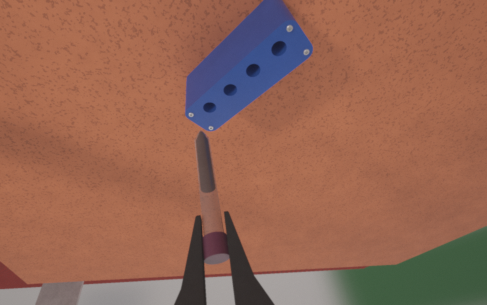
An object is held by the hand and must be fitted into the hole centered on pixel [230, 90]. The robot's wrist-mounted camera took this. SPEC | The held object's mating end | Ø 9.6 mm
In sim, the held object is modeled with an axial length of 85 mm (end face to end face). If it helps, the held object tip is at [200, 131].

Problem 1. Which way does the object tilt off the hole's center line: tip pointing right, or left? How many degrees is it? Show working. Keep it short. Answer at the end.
Tip at [200, 131]
50 mm back along its center line: [208, 192]
If it were straight, that would be at [202, 196]
The difference has a component of 6.8 px right
At about 1.87 px/mm, that's 6.8 / 1.87 = 3.6 mm
Its tail end leans asin(3.6 / 50) = 4° that way, so its tip points left
Final answer: 4 degrees left
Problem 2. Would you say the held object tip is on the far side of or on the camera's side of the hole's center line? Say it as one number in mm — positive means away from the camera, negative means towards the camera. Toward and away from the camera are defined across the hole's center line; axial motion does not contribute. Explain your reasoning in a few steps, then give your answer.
Tip at [200, 131], hole at [230, 90]
Gap along the axis ≈ 34.8 mm
Pushed straight in, it lands at [200, 100]
Its miss has a component of 7.8 px away from the camera
Scale that way ≈ 1.09 px/mm
Offset = 7.8 / 1.09 = 7.2 mm
Final answer: 7.2
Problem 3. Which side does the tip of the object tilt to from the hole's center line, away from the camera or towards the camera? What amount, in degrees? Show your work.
Tip at [200, 131]
50 mm back along its center line: [208, 192]
If it were straight, that would be at [202, 196]
The difference has a component of 2.4 px towards the camera
At about 0.98 px/mm, that's 2.4 / 0.98 = 2.4 mm
Its tail end leans asin(2.4 / 50) = 3° that way, so its tip points away from the camera
Final answer: 3 degrees away
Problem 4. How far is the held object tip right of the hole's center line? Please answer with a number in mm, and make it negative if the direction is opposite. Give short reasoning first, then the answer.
Tip at [200, 131], hole at [230, 90]
Gap along the axis ≈ 34.8 mm
Pushed straight in, it lands at [200, 100]
Its miss has a component of 30.9 px left
Scale that way ≈ 1.32 px/mm
Offset = 30.9 / 1.32 = 23.4 mm
Final answer: -23.4
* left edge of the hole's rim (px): [223, 90]
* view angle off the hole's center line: 35 degrees
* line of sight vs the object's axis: 41 degrees
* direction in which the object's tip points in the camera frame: [-0.20, -0.71, 0.67]
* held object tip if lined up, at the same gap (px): [235, 121]
